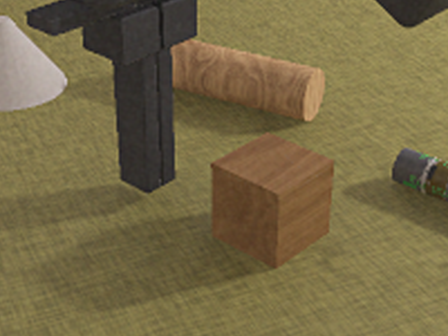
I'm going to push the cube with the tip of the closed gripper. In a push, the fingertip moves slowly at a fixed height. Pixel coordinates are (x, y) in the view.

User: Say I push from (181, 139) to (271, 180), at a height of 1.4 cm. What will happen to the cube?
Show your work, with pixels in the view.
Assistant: In the view, it goes mostly right.
The center of mass is at (271, 198). Projected to the push's height, it's at (271, 205).
The push's line passes above the center of mass.
Pushing right, above the center of mass, turns it clockwise.
Answer: It slides, and turns clockwise by about 15° (seen from above).
